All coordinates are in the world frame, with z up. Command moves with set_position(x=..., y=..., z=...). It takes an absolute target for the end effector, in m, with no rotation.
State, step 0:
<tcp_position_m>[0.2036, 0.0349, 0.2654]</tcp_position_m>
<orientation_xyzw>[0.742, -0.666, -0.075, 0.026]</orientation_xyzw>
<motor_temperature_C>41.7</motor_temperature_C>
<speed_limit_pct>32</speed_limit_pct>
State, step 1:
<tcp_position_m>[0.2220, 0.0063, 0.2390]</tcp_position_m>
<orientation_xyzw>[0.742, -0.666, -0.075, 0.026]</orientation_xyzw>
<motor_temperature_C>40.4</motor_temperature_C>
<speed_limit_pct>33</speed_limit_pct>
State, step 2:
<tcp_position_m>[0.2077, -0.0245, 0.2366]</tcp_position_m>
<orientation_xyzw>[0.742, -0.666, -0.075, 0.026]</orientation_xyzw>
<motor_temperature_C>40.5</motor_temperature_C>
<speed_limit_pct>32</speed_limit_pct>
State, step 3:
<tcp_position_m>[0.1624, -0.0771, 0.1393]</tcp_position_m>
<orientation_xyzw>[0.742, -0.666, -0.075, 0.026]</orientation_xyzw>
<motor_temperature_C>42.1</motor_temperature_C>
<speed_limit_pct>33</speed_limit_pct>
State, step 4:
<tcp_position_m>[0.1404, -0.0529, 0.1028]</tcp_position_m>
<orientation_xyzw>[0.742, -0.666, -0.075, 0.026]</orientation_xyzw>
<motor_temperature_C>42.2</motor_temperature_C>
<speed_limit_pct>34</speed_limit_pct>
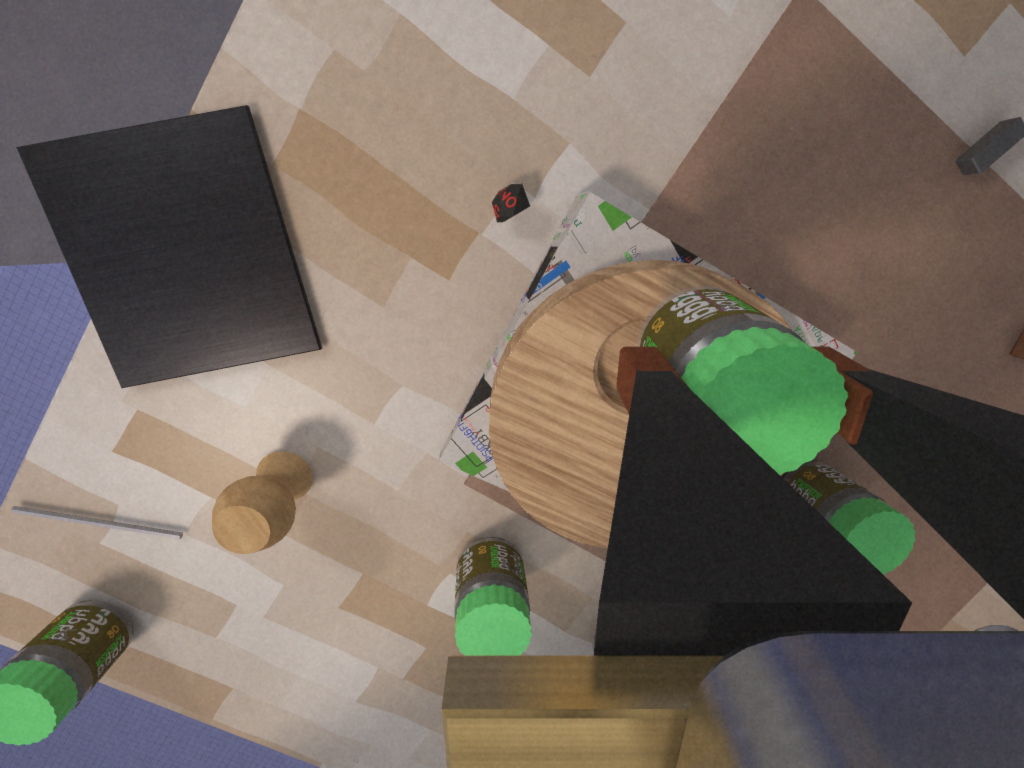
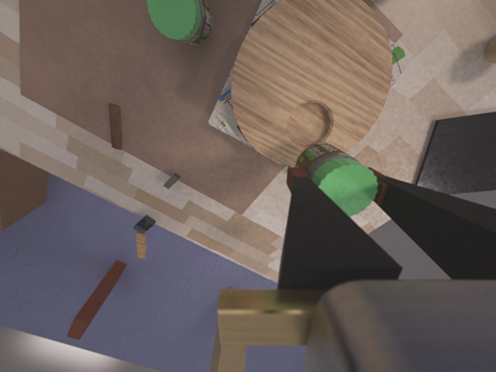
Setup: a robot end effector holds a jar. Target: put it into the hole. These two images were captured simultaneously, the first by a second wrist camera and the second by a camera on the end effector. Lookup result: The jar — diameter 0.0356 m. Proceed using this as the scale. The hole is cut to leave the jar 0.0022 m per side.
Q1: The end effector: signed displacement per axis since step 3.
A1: [-0.0220, 0.0242, -0.0365]
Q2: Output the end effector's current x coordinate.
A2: 0.1404 m
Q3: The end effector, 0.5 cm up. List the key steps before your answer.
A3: Now at [0.1404, -0.0529, 0.1028]
Move by [0.0000, 0.0000, 0.0050]
x: 0.1404 + 0.0000 = 0.1404
y: -0.0529 + 0.0000 = -0.0529
z: 0.1028 + 0.0050 = 0.1078
Final answer: set_position(x=0.1404, y=-0.0529, z=0.1078)
